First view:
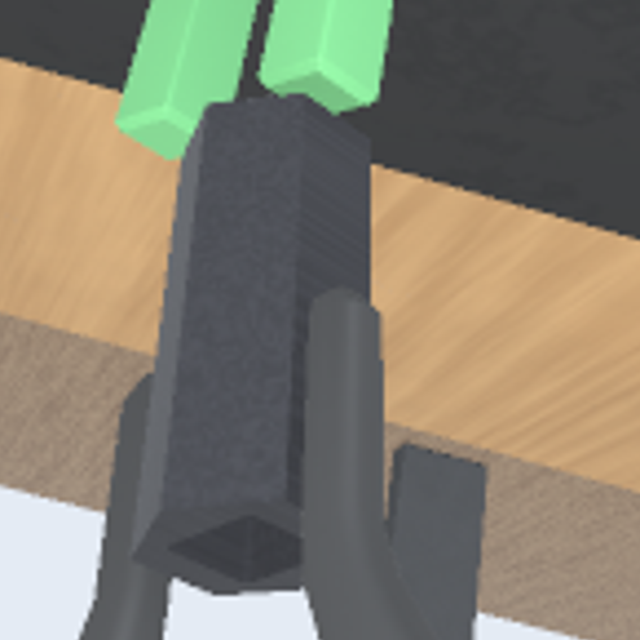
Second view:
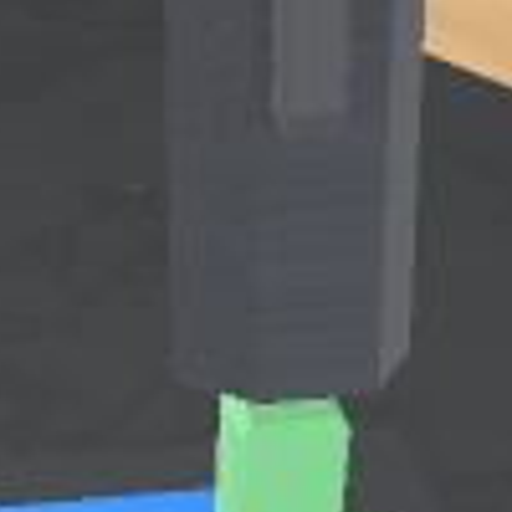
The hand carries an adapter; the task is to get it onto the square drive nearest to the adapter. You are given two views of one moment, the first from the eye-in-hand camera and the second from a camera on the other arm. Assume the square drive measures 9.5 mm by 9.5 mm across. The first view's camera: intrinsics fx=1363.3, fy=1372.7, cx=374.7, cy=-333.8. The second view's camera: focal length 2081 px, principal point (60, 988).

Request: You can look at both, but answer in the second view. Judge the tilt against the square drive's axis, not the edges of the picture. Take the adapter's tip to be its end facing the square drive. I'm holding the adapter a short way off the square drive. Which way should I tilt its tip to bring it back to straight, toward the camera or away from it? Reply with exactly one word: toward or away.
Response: away

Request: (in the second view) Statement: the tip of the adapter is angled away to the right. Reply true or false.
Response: true

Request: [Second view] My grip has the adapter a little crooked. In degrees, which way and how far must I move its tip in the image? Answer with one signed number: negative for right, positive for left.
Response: 3.6°

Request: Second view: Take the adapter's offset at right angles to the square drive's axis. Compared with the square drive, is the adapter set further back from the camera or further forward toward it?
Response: Further forward

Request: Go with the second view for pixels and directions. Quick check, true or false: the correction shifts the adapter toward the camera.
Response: False

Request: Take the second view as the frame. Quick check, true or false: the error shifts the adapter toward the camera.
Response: True
